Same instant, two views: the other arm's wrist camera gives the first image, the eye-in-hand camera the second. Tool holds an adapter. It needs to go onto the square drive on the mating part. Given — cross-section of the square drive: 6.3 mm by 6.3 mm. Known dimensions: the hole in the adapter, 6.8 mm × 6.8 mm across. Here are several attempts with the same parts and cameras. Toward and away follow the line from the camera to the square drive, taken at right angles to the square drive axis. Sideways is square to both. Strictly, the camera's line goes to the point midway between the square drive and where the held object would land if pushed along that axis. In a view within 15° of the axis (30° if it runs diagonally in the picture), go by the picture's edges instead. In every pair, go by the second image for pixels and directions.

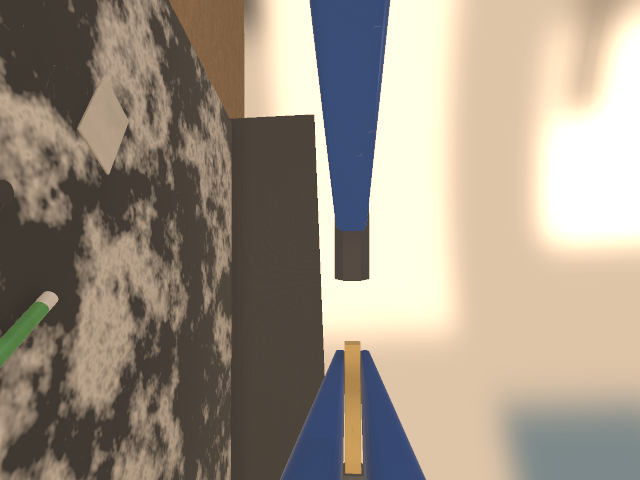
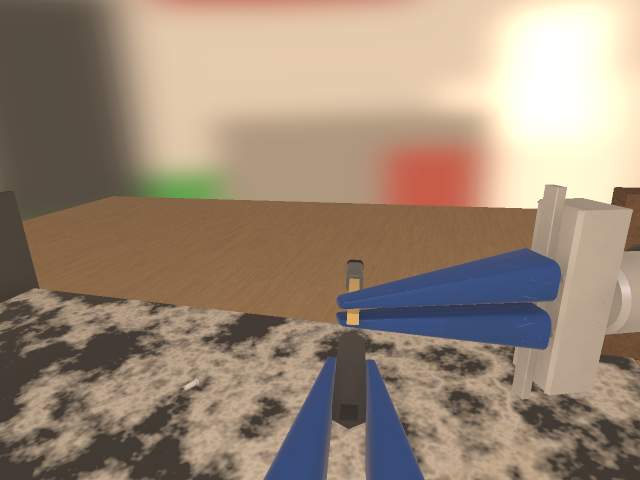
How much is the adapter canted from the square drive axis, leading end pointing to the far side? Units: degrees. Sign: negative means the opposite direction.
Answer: 0.0

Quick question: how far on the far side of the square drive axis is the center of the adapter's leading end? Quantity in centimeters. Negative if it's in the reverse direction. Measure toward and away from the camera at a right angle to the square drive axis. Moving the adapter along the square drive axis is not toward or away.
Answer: 0.00

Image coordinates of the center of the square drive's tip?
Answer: (352, 319)

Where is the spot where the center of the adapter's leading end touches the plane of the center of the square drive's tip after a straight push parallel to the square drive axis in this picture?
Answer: (352, 319)

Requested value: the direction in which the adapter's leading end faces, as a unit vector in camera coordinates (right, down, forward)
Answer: [0.09, -0.27, 0.96]

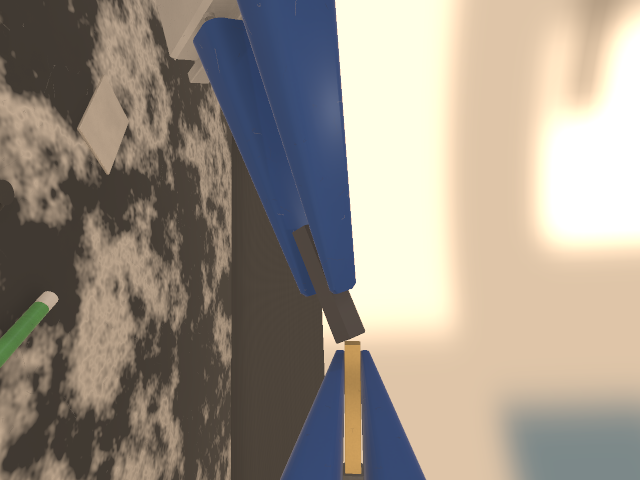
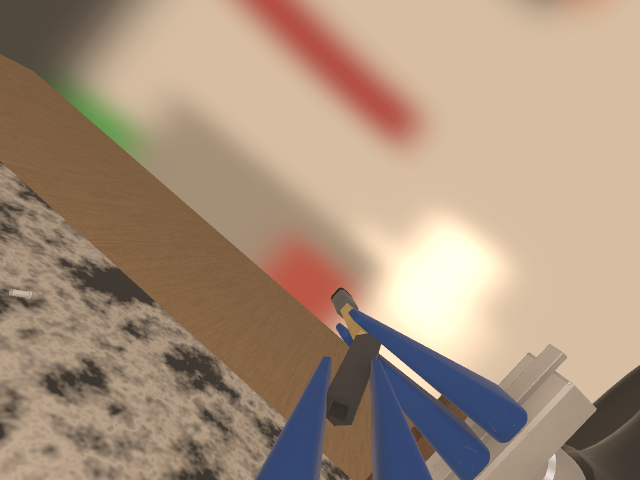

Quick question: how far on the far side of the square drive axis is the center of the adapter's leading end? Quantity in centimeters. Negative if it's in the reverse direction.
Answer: 0.29

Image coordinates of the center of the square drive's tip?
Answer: (361, 338)

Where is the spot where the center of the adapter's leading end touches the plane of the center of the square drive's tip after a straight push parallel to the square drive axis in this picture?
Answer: (365, 343)

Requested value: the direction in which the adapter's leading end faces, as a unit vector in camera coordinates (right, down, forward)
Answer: [0.32, -0.26, 0.91]
